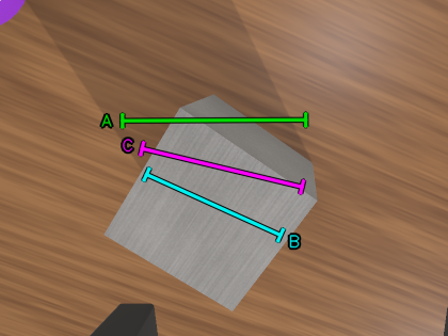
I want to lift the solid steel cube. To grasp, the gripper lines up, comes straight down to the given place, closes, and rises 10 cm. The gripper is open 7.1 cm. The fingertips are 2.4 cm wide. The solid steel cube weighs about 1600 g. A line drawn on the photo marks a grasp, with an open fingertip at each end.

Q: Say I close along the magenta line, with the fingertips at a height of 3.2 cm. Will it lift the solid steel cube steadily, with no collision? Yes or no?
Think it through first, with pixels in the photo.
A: Open fingertips: (142, 148) and (302, 186)
Way in: a finger hits the solid steel cube at (297, 226).
Answer: No
